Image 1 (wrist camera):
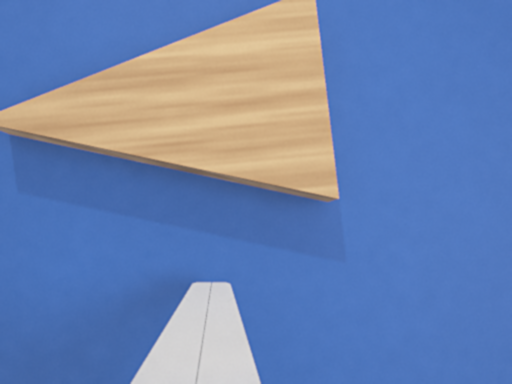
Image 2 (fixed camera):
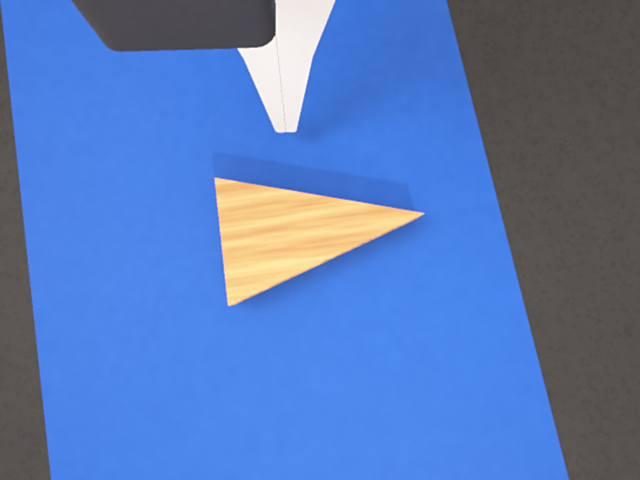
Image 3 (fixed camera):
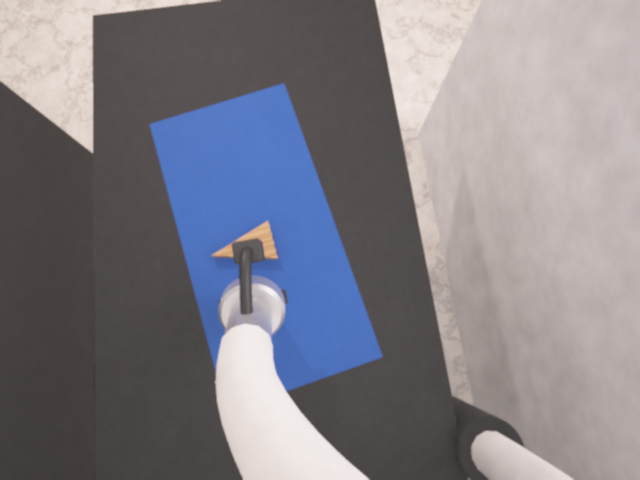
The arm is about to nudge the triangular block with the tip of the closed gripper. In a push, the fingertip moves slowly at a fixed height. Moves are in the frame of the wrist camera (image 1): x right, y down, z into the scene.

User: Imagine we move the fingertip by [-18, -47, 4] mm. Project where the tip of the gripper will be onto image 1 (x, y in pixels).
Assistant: [151, 117]

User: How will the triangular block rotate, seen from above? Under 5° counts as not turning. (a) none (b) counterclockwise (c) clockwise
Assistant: c
